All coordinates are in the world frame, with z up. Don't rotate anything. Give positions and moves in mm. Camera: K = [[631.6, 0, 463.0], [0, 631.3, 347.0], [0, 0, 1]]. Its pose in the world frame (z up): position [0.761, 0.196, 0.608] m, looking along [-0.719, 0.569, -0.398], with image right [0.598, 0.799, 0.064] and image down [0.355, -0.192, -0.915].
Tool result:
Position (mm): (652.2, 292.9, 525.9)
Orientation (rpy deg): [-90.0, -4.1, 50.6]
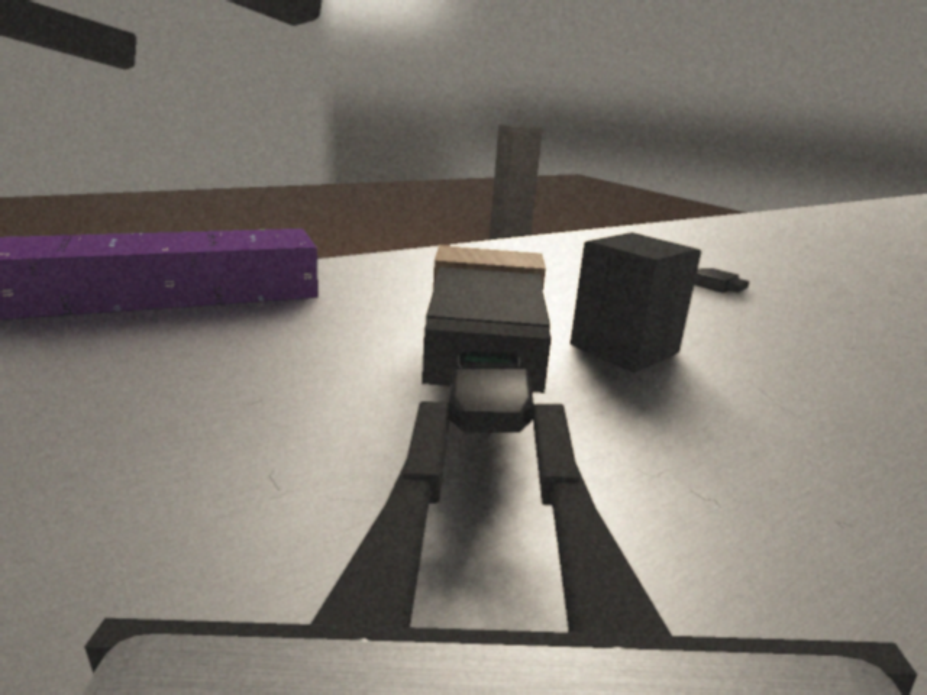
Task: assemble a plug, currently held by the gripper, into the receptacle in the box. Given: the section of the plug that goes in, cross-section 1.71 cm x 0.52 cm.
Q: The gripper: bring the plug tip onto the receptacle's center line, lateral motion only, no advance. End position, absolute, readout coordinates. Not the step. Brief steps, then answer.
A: Now at (652.2, 292.9, 525.9)
Move by (-0.4, -0.5, 1.1)
x: 652.2 - 0.4 = 651.8
y: 292.9 - 0.5 = 292.4
z: 525.9 + 1.1 = 527.0
Answer: (651.8, 292.4, 527.0)
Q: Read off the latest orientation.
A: [-90.0, -4.1, 50.6]
